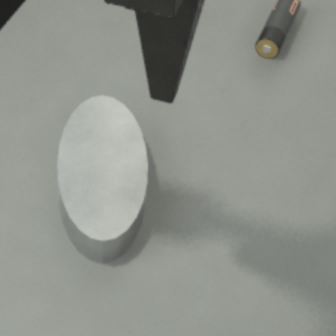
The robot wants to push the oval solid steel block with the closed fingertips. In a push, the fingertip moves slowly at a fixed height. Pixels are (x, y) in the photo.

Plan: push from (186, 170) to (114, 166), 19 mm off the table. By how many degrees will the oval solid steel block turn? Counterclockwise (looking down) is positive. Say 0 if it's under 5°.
0
